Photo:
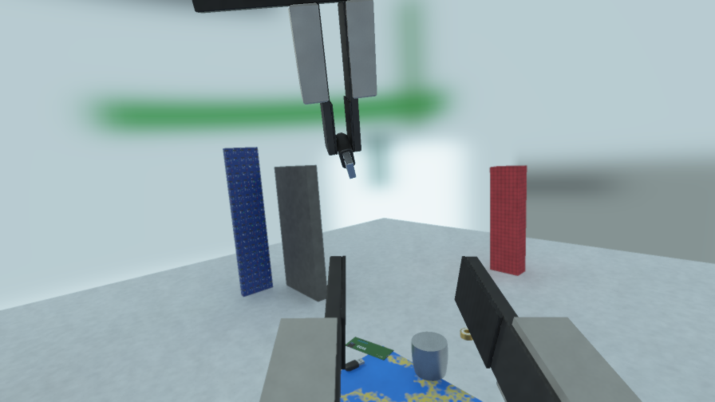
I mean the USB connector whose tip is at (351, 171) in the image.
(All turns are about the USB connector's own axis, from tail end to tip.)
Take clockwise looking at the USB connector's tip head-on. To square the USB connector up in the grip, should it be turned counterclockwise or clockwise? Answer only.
Clockwise
